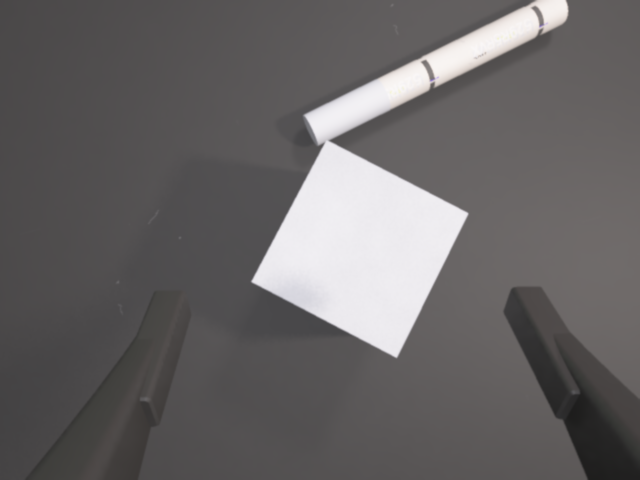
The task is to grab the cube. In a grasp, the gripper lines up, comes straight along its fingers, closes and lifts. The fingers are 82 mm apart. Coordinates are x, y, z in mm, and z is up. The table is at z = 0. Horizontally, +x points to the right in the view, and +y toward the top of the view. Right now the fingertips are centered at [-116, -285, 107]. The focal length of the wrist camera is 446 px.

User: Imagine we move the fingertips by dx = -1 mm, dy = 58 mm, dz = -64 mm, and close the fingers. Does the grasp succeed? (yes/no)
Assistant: no

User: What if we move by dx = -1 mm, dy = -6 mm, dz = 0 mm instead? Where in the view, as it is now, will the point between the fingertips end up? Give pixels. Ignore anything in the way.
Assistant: [345, 324]

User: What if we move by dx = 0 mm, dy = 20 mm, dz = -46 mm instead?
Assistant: [336, 238]
